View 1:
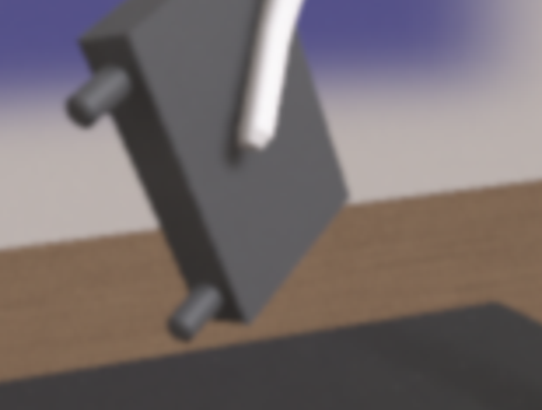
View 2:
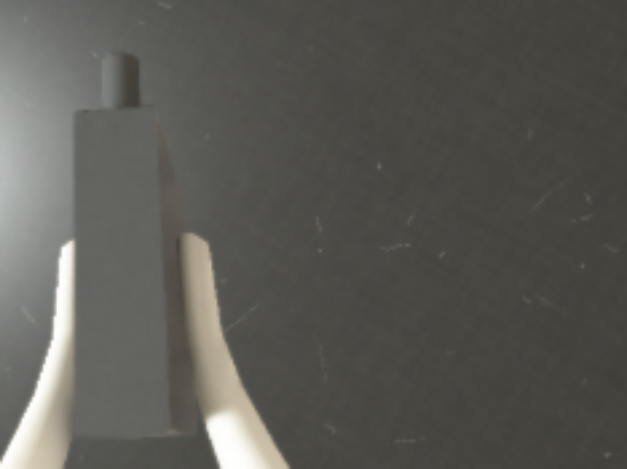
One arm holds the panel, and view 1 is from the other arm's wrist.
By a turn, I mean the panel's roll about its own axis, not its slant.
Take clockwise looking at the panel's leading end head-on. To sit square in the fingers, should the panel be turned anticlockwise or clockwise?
Anticlockwise
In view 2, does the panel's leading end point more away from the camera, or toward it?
Away
